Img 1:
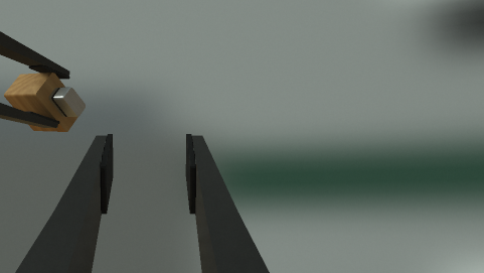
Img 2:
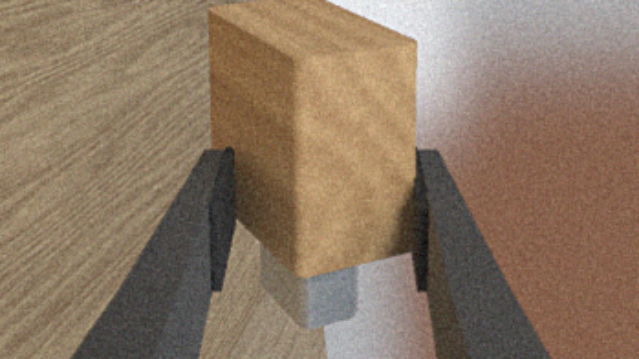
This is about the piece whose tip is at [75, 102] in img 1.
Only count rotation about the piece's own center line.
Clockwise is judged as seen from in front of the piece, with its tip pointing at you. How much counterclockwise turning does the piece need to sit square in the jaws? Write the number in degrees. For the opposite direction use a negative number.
27.4
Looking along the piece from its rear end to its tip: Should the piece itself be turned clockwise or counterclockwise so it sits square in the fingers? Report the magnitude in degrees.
27.4° clockwise
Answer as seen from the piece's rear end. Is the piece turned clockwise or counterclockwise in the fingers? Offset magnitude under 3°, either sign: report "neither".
Counterclockwise
